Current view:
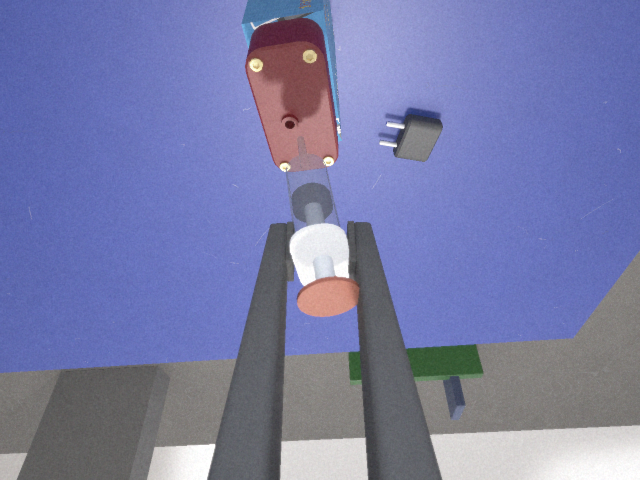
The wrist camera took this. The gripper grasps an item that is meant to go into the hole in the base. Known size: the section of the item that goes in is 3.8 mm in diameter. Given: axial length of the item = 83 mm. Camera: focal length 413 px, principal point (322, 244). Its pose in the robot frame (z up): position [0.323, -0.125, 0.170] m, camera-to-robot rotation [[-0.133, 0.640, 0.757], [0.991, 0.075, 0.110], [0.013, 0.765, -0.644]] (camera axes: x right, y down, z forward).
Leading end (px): (300, 138)
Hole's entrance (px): (289, 124)
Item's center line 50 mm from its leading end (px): (315, 221)
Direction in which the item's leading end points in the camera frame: [-0.14, -0.75, 0.64]
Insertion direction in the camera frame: [-0.01, -0.76, 0.64]
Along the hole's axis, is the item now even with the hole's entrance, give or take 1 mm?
No
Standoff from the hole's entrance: 7 mm
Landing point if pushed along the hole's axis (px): (300, 129)
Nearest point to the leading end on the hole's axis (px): (289, 133)
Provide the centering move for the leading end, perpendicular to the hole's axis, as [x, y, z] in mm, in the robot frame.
[-2.0, -5.0, 0.0]
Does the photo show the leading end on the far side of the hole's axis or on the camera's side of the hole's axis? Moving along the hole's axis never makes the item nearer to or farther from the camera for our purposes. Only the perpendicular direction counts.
Far side
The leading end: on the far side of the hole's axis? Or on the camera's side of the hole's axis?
Far side
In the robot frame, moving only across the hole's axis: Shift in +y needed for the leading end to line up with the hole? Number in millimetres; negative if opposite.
-5
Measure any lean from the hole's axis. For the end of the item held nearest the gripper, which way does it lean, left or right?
right
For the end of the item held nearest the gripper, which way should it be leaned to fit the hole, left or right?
left
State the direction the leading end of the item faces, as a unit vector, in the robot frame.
[0.02, -0.13, -0.99]
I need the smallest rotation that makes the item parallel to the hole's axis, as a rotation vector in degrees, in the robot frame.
[7, 1, 0]
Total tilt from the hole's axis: 7°
